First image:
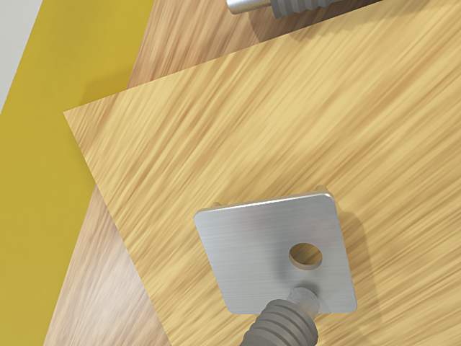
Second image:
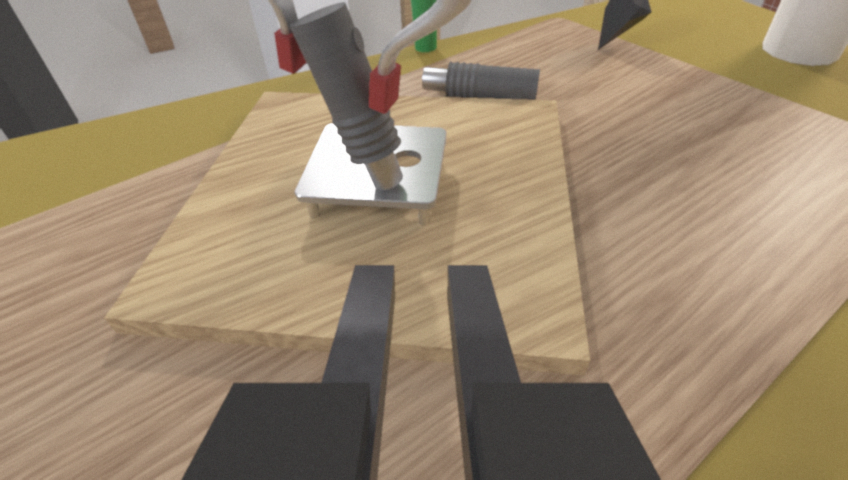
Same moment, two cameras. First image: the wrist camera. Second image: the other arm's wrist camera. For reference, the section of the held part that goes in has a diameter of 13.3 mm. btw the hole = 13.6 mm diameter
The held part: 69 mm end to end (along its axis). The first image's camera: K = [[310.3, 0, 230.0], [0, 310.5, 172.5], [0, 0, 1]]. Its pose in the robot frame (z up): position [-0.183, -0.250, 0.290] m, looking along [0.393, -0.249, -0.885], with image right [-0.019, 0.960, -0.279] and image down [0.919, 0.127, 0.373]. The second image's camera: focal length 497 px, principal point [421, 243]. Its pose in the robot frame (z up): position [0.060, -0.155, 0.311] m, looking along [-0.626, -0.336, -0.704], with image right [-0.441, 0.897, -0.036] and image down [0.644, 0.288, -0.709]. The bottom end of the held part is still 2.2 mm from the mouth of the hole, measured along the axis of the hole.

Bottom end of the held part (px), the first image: [305, 300]
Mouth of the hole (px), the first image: [305, 256]
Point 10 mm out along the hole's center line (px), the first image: [303, 272]
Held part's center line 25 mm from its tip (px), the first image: [279, 342]
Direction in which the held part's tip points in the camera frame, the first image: [0.57, -0.31, 0.76]
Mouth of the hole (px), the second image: [406, 158]
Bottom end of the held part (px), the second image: [388, 181]
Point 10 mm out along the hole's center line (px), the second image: [405, 139]
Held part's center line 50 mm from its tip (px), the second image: [340, 67]
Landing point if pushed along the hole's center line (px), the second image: [389, 185]
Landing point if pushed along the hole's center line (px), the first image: [305, 296]

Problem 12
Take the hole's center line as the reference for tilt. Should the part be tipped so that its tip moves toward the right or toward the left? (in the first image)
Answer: Its tip should move toward the left.

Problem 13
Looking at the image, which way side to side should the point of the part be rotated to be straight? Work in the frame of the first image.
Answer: Left

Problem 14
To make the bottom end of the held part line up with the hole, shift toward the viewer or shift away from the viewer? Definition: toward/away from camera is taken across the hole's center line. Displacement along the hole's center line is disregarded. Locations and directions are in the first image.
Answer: Toward

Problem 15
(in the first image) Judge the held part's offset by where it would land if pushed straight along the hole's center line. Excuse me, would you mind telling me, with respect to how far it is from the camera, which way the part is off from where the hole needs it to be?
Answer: Too far from the camera

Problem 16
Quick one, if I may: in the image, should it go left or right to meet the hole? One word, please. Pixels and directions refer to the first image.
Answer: left

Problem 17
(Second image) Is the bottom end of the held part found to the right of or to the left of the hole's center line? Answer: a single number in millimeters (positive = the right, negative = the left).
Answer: -8.5

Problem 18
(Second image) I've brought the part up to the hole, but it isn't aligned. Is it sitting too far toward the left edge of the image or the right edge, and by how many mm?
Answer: The left edge, 8.5 mm
